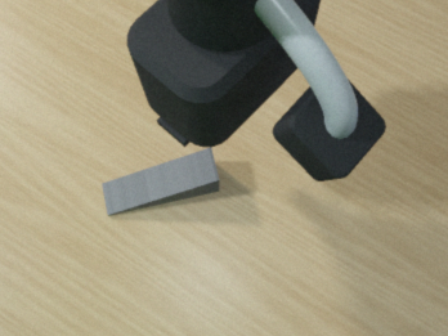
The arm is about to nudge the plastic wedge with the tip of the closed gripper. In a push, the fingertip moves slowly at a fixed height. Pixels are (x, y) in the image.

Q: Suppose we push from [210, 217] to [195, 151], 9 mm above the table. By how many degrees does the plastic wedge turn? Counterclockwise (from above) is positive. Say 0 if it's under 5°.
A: 53
